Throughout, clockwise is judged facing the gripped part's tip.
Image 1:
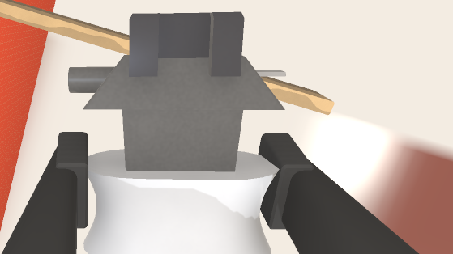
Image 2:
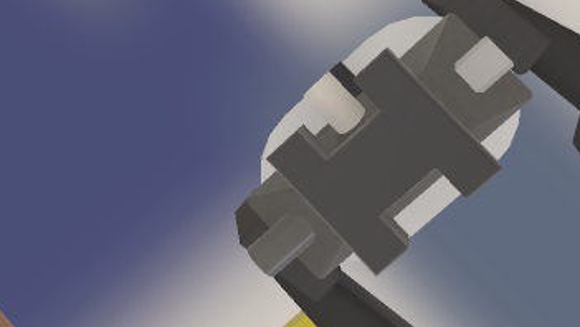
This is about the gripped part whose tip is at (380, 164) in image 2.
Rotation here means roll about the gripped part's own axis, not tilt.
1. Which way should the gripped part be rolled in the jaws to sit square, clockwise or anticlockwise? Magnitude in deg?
anticlockwise, 6.8 degrees
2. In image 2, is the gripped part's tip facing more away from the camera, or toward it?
toward
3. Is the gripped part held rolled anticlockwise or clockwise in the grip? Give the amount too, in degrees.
clockwise, 6.8 degrees
